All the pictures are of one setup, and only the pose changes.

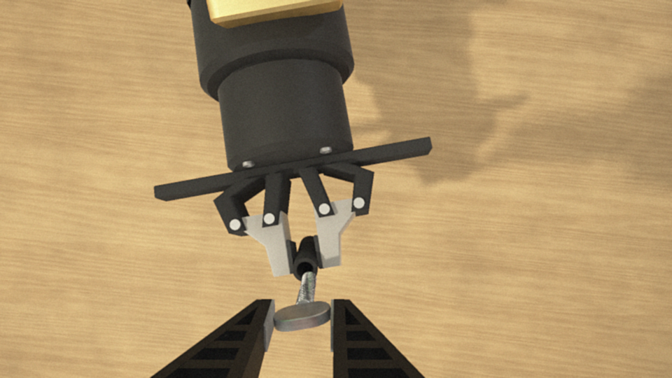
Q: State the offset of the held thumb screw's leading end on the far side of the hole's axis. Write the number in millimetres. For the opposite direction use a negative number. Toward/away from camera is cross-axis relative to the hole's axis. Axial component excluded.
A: 1
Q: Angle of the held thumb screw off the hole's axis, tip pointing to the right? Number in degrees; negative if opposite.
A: 0.5
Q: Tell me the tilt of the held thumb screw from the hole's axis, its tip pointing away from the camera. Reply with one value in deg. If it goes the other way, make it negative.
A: 2.2

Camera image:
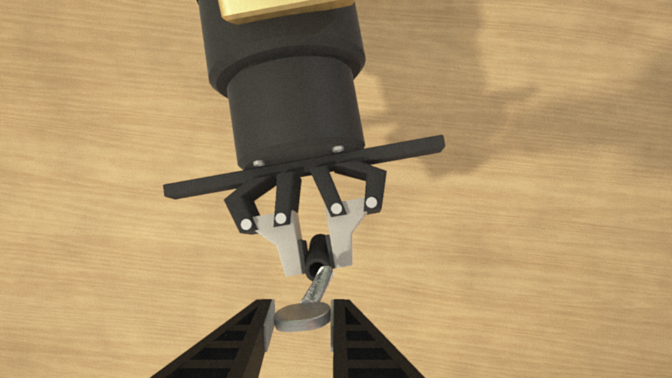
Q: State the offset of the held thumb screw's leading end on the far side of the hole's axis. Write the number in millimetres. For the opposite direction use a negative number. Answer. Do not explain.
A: -2
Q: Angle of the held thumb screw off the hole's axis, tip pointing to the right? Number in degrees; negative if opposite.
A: 10.4
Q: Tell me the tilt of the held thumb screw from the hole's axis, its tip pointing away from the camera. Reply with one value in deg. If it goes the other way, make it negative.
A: -1.4

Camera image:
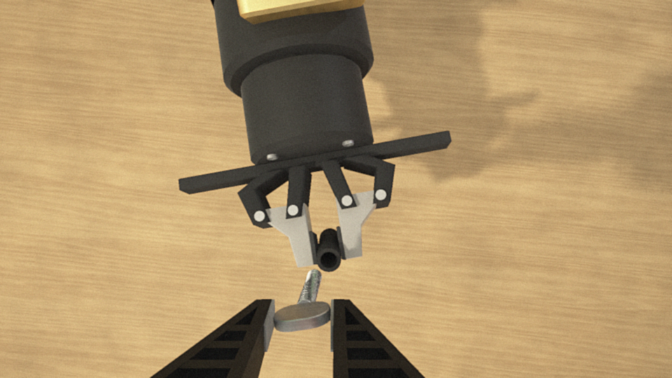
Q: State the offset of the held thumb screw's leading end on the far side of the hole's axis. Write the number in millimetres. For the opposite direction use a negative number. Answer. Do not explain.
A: 3
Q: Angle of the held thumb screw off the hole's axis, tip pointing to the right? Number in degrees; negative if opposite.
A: 3.3
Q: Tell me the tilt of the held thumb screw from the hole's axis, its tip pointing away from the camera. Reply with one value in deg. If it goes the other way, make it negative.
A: 0.0

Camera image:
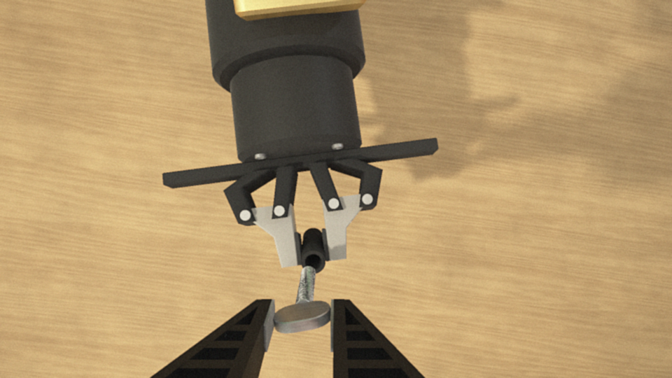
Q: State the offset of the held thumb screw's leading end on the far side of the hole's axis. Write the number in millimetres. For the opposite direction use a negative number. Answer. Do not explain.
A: 0
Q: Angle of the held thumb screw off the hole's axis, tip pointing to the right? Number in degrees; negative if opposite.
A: 2.5
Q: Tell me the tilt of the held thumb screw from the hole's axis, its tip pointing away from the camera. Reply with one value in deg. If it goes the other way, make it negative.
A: 0.2
